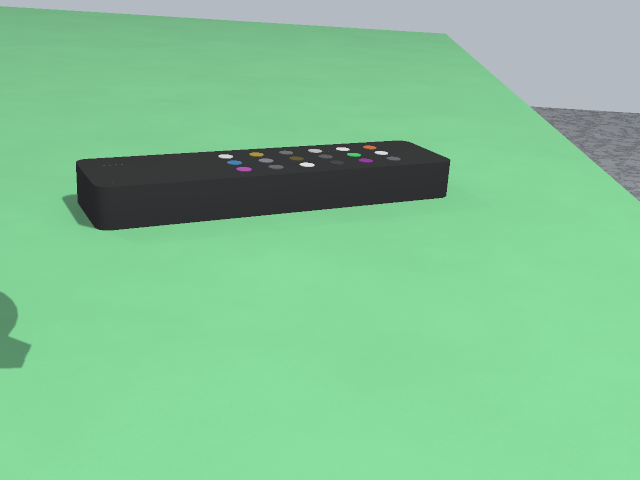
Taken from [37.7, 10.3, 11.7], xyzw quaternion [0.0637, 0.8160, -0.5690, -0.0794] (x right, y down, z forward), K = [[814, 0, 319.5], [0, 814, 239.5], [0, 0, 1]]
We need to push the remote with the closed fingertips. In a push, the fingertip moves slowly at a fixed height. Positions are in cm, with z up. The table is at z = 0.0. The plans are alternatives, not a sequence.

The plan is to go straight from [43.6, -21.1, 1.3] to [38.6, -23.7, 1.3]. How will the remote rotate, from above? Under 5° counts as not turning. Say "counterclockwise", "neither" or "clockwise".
neither

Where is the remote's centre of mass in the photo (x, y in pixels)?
[272, 179]

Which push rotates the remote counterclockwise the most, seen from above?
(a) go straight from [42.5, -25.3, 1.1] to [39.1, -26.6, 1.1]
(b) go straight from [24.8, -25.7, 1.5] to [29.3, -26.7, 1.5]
(b)

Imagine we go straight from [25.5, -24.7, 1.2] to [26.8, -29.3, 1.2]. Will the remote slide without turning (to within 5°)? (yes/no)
no

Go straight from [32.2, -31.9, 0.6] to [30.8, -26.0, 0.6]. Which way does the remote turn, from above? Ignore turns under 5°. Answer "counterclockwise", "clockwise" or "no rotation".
clockwise

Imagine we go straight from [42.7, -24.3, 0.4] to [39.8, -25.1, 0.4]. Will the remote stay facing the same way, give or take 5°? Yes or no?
Yes
